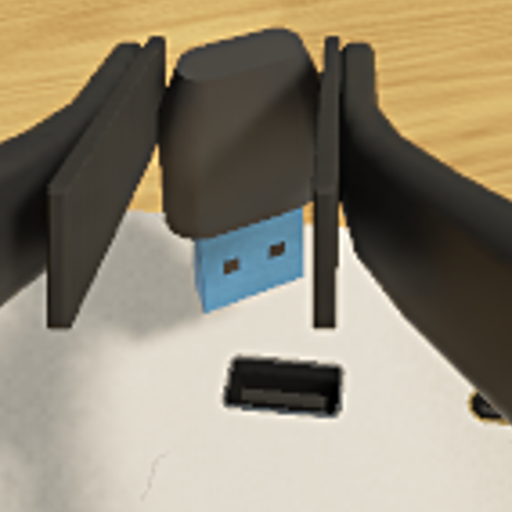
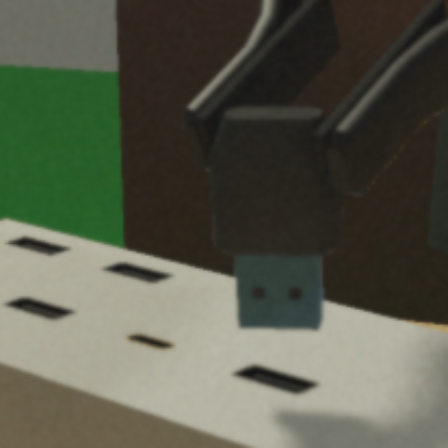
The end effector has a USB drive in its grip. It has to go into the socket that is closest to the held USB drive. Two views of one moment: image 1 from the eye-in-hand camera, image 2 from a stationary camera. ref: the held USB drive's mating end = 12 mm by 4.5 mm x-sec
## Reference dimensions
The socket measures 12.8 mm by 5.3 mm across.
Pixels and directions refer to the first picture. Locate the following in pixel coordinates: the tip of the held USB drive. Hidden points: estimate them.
(250, 281)
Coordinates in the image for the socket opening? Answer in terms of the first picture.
(284, 385)
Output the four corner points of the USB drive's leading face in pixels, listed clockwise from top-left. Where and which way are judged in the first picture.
(194, 283), (292, 248), (305, 278), (204, 316)
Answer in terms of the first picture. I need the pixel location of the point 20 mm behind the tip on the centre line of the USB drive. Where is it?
(244, 140)
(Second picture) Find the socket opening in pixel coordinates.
(275, 379)
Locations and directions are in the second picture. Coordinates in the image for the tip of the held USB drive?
(280, 324)
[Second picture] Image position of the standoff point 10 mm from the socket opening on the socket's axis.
(275, 317)
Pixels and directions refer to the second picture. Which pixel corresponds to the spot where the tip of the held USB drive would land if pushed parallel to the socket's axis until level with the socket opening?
(280, 394)
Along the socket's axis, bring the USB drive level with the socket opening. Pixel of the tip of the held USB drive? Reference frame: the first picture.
(253, 346)
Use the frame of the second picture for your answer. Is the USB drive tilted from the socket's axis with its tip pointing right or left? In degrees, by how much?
2° right
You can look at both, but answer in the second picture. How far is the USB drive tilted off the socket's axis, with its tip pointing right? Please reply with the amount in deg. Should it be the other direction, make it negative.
2
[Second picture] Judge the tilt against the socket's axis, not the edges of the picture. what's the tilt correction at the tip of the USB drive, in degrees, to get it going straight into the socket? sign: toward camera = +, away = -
+3°
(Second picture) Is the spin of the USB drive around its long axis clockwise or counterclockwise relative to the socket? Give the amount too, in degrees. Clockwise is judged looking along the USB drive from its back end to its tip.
29° counterclockwise
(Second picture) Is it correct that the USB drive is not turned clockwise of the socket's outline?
Yes
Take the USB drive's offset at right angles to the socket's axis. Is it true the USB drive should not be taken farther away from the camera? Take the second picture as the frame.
No
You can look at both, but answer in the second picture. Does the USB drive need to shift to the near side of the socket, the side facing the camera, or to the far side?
far
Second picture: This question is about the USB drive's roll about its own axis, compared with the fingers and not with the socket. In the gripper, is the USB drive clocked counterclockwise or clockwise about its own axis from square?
Counterclockwise
